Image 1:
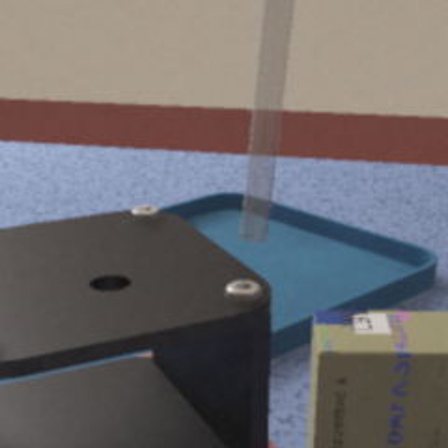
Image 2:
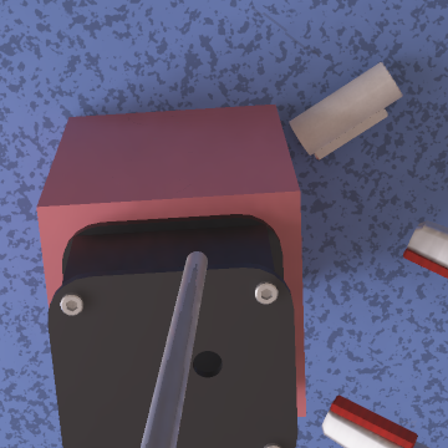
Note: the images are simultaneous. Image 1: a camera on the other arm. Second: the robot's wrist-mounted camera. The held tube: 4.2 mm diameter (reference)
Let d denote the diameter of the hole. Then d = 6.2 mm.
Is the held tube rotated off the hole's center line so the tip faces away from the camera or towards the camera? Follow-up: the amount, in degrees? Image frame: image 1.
6° towards
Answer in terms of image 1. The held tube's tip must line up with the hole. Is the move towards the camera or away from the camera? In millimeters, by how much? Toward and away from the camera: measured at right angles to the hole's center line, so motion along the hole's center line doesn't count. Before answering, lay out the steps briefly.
Image 1: tip at (253, 238), hole at (110, 283)
Image 2: tip at (197, 261), hole at (207, 364)
Let g be the gap along the axis, d the offset away from image 1's camera, and s the offset to the right in image 1
s ≈ 21.9 mm
In image 1 it looks 5.5 mm out along the axis: 0.93 g + 0.38 d - 0.04 s = 5.5
In image 2 it looks -1.3 mm across the axis (right is positive): -0.93 d + 0.36 s = -1.3
Solving: g = 2.8 mm, d = 9.9 mm
=> 9.9 mm towards
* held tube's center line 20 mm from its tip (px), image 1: (268, 104)
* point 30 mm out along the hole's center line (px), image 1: (93, 67)
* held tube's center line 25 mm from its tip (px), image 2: (189, 296)
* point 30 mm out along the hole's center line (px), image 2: (210, 437)
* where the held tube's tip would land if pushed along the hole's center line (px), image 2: (196, 256)
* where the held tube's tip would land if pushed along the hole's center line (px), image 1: (253, 255)
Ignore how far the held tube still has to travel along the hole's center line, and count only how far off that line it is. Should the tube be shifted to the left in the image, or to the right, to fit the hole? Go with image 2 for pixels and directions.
It should be shifted to the right.
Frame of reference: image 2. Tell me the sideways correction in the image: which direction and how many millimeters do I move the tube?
Right, 1.5 mm
